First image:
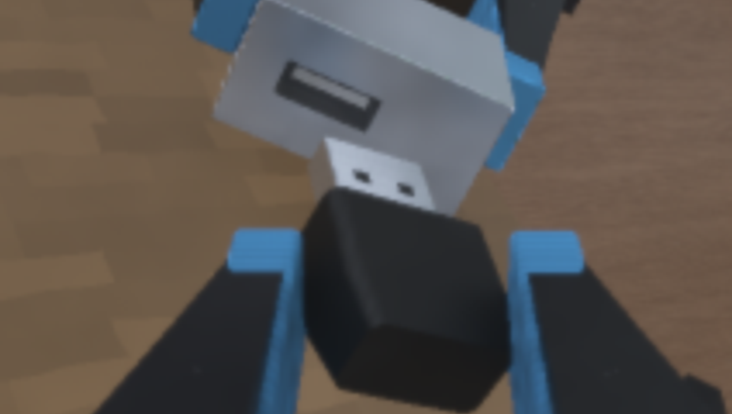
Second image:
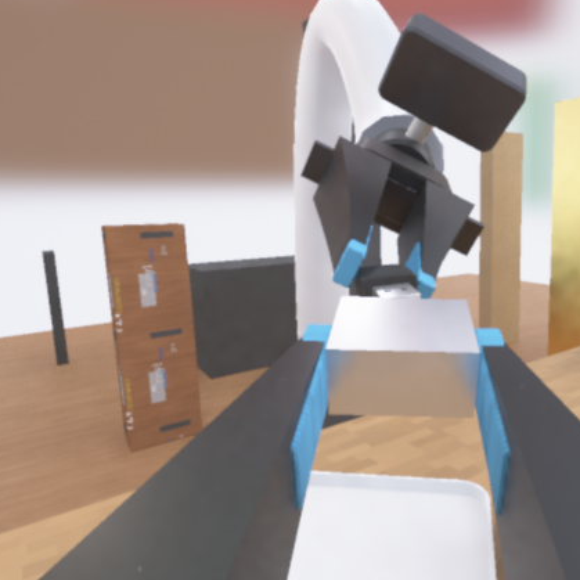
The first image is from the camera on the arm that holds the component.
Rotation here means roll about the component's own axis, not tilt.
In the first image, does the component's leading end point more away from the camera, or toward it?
away

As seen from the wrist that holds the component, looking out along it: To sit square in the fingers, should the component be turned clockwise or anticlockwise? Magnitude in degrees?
anticlockwise, 29°

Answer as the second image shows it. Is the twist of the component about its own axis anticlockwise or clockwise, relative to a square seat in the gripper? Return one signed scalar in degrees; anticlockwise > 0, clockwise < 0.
29

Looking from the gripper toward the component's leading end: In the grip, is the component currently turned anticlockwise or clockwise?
clockwise

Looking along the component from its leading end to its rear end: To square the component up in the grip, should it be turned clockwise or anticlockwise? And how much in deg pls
clockwise, 29°
